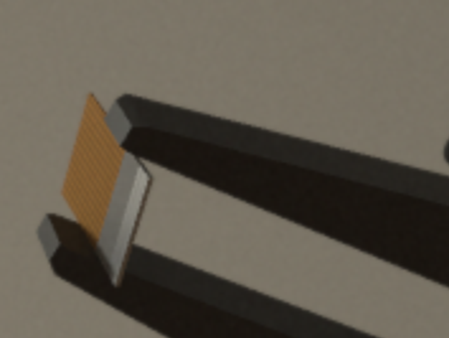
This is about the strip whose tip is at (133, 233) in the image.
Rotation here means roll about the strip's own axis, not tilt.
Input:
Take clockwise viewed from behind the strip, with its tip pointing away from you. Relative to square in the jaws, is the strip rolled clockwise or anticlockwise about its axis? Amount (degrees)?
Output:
clockwise, 16°
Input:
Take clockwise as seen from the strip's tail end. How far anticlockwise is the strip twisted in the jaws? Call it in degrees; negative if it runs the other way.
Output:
-16
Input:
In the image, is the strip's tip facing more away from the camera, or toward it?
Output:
toward
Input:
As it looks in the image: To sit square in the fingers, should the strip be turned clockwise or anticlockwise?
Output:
clockwise
